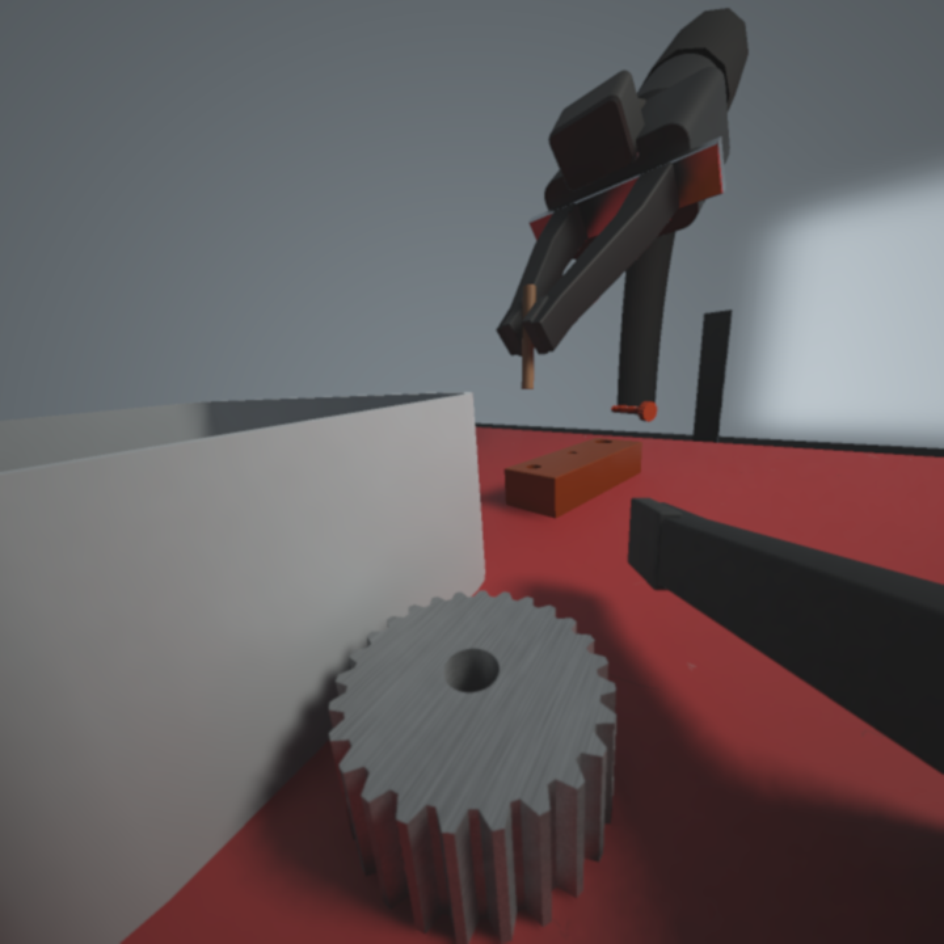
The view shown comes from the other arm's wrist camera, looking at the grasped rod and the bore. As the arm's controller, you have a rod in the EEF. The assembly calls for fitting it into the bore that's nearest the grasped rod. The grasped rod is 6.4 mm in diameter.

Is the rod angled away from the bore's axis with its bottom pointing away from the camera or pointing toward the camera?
Toward
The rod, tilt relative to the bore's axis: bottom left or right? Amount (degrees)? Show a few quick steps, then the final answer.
Bottom at [527, 389]
30 mm back along its center line: [528, 328]
If it were straight, that would be at [525, 327]
The difference has a component of 2.9 px right
At about 2.03 px/mm, that's 2.9 / 2.03 = 1.4 mm
Its rear end leans asin(1.4 / 30) = 3° that way, so its bottom points left
So: Left, 3°
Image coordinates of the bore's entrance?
[533, 466]
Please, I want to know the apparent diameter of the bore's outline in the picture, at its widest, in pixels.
15 px
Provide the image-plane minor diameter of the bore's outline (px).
4 px
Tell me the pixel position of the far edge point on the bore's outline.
[533, 464]
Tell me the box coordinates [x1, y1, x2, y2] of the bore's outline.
[526, 464, 541, 468]
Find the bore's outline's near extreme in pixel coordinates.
[533, 468]
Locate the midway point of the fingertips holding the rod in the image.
[524, 340]
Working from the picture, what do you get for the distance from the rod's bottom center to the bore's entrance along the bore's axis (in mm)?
42.3 mm
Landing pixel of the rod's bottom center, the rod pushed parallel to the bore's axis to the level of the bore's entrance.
[529, 467]
